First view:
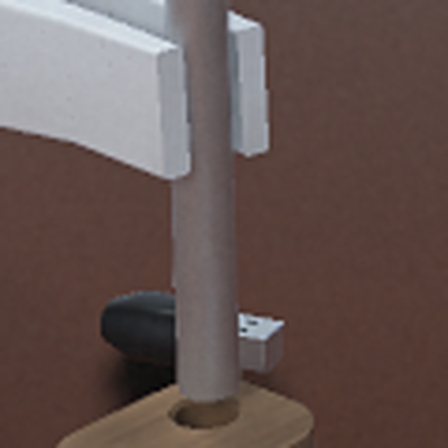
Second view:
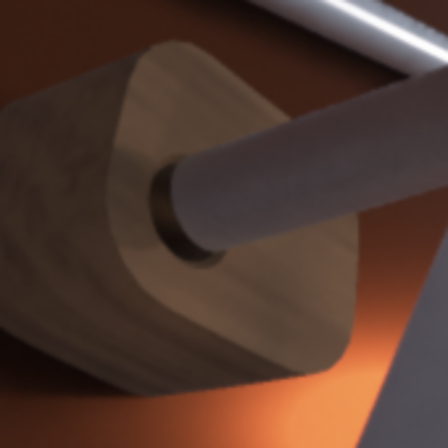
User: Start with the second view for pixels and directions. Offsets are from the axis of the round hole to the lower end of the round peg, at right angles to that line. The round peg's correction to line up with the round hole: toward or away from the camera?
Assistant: Away

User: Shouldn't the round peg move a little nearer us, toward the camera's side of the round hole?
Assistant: No

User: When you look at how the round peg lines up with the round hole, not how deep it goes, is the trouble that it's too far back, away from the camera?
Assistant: No

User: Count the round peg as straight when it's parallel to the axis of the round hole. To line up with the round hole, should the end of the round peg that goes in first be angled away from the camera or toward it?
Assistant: away
